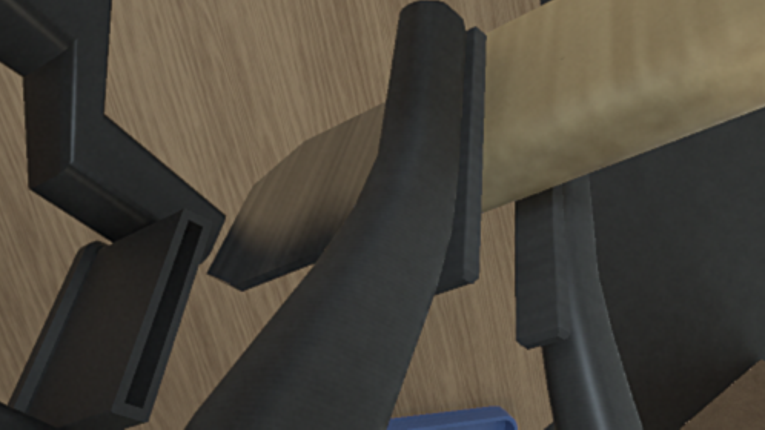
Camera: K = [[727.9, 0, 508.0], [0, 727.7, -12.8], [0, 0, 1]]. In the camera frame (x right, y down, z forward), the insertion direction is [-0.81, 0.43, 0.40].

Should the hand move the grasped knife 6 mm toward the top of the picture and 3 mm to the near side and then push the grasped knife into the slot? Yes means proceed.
No. That move goes the wrong way. Turn the grasped knife 12° counterclockwise, as seen from its back end. Shift the grasped knife 6 mm toward the bottom of the picture and 3 mm to the near side. Then guide it straight in.

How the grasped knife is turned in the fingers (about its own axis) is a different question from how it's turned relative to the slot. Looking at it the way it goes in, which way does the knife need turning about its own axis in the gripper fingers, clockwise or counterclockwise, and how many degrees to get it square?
12° counterclockwise

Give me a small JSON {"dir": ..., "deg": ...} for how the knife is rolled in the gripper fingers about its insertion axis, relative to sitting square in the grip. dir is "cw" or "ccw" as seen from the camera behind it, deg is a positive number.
{"dir": "cw", "deg": 12}

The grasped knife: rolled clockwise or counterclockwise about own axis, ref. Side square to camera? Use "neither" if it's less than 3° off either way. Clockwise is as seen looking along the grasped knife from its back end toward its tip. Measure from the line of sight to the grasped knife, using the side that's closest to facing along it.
Counterclockwise

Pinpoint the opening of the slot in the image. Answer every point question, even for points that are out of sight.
(167, 306)

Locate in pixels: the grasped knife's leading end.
(232, 228)

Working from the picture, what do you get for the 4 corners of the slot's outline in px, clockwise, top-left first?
(188, 219), (203, 226), (142, 408), (124, 403)

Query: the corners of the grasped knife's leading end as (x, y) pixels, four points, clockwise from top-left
(252, 185), (256, 188), (209, 276), (205, 273)

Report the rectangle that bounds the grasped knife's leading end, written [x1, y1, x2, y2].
[205, 185, 256, 276]

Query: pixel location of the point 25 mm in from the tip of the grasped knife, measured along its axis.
(379, 163)

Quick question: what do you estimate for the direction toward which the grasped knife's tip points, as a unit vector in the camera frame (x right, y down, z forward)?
[-0.81, 0.43, 0.40]

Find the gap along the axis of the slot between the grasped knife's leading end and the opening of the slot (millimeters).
11

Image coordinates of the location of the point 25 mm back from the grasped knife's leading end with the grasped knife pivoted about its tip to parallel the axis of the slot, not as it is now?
(379, 163)

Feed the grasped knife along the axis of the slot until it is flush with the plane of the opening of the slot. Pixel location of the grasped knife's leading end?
(177, 253)

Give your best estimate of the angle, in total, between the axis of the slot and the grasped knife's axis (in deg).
0
